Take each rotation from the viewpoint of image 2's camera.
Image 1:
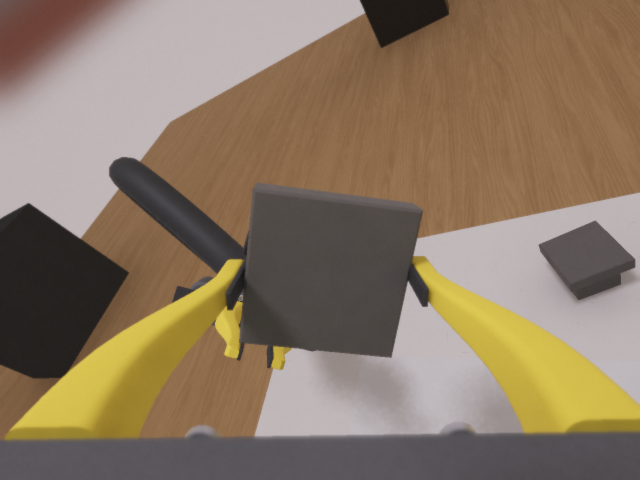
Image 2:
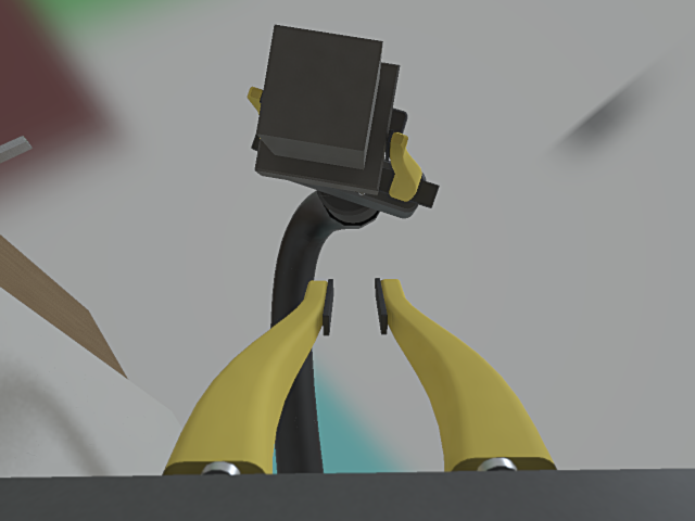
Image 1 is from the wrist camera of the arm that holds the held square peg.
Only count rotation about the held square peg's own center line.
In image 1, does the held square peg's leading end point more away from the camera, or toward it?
Away
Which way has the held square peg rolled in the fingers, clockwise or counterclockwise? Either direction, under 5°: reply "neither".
Counterclockwise
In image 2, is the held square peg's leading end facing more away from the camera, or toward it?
Toward
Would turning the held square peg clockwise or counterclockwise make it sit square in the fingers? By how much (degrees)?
Clockwise, 9.3°
